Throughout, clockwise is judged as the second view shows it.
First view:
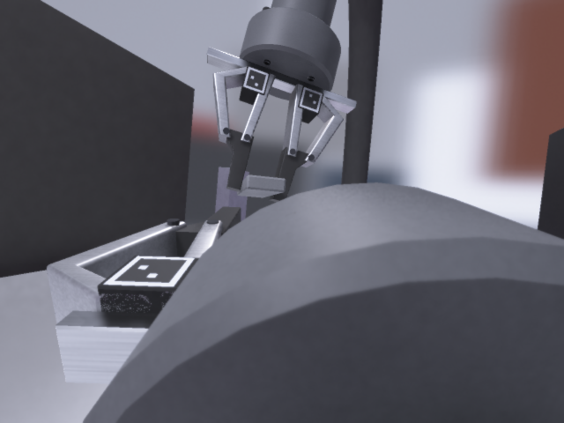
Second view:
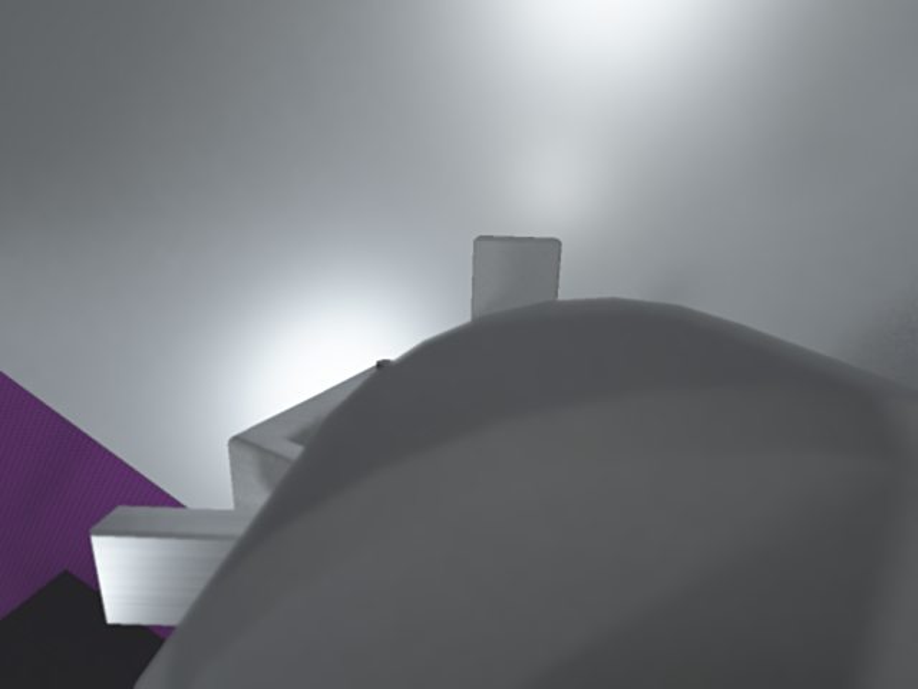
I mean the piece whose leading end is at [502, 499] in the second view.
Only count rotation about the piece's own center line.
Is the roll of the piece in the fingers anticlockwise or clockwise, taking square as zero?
clockwise
